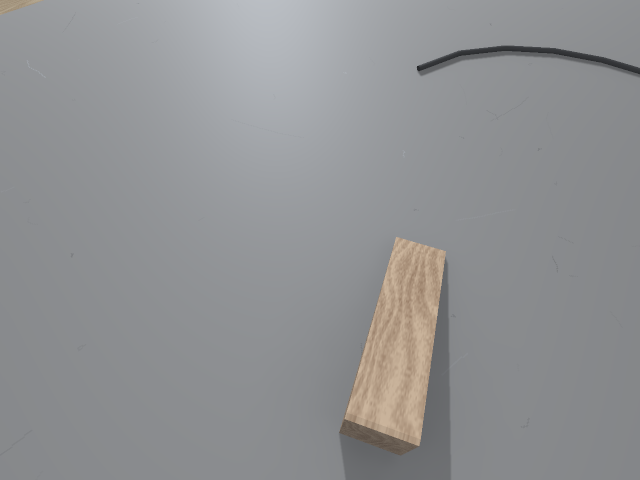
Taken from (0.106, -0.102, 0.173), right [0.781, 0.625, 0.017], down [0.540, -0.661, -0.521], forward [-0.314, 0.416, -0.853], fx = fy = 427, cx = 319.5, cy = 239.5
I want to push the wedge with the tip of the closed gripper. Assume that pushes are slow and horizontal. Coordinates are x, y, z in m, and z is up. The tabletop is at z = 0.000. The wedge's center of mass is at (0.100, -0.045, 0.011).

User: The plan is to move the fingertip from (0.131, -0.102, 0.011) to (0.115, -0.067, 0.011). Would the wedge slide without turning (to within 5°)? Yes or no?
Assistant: Yes
